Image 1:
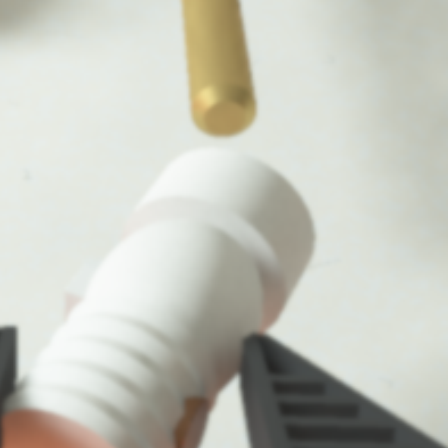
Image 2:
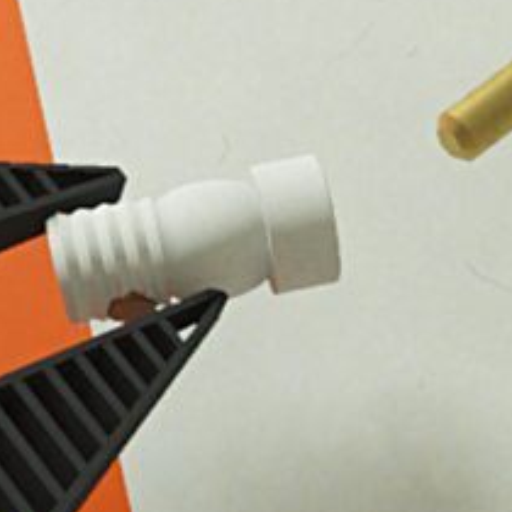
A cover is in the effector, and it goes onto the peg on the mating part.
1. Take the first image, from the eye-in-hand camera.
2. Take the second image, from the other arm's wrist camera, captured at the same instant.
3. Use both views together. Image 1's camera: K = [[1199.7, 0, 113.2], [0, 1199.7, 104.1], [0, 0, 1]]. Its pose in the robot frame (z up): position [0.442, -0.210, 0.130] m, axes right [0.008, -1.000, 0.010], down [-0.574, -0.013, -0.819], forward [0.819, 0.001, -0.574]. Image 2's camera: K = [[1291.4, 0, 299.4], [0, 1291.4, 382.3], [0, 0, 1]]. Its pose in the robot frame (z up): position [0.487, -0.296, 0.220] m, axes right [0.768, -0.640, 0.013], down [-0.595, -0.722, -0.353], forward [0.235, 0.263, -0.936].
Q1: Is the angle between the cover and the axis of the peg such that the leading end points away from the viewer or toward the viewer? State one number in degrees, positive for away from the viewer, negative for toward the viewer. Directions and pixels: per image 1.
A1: 5
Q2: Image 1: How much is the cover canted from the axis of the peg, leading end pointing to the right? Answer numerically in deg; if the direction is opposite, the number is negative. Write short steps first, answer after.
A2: Leading end at (235, 219)
30 mm back along its center line: (128, 381)
If it were straight, that would be at (258, 408)
The difference has a component of 126.1 px to the left
At about 9.59 px/mm, that's 126.1 / 9.59 = 13.1 mm
Its rear end leans asin(13.1 / 30) = 26° that way, so its leading end points to the right
So: 26
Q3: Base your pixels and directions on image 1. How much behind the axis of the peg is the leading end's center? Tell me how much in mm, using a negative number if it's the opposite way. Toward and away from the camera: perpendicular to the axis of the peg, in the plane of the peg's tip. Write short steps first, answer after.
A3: Image 1: leading end at (235, 219), peg at (224, 118)
Image 2: leading end at (325, 218), peg at (449, 143)
Let g be the gap along the axis, d the offset away from image 1's camera, and s the offset to the right in image 1
s ≈ -0.3 mm
In image 1 it looks 12.5 mm out along the axis: 0.59 g + 0.81 d = 12.5
In image 2 it looks 23.0 mm out along the axis: 0.9 g + 0.37 d - 0.21 s = 23.0
Solving: g = 27.3 mm, d = -4.5 mm
So: -4.5
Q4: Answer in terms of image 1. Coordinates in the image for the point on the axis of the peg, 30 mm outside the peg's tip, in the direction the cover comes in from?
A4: (242, 259)
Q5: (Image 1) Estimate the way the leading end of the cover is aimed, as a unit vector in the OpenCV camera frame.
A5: [0.45, -0.50, 0.74]
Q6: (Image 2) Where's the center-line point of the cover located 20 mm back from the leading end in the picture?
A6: (204, 243)
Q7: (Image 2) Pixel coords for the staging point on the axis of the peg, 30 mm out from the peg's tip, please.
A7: (314, 244)
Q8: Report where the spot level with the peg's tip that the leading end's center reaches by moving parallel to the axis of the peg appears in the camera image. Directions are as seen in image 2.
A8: (448, 127)
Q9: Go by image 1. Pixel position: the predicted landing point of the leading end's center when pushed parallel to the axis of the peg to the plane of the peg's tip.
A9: (220, 95)
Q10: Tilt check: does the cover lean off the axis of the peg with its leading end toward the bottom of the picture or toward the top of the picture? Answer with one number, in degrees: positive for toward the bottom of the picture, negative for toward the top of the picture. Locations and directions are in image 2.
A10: 25
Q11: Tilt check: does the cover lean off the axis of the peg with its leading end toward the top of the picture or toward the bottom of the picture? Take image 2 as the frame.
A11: down
